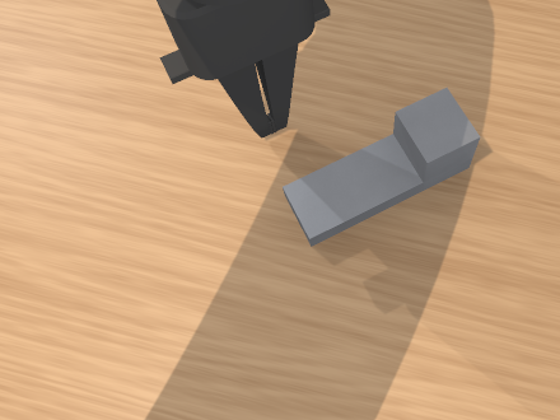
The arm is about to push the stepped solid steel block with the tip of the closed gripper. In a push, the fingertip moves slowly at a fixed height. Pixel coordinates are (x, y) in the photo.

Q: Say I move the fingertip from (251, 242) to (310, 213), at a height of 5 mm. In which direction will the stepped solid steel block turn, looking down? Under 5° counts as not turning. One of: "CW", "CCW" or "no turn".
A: no turn
